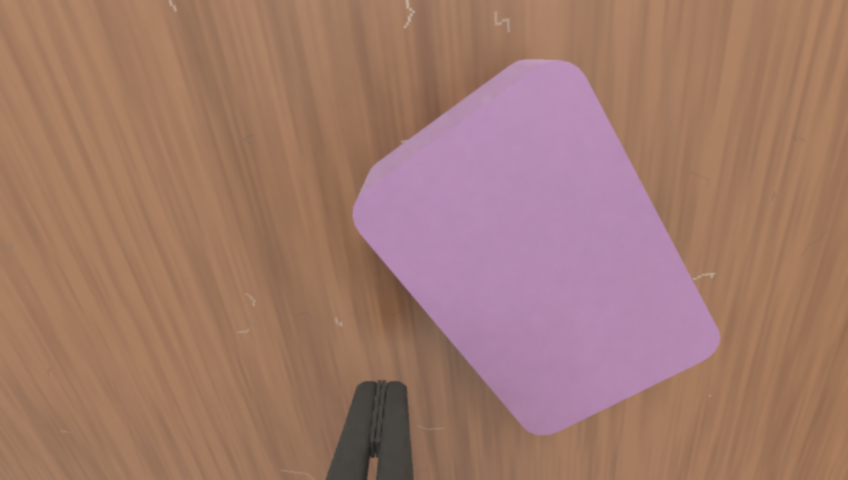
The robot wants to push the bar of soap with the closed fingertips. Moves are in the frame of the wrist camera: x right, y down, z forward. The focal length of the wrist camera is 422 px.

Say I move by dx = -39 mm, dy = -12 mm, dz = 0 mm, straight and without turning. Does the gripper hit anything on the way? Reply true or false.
false
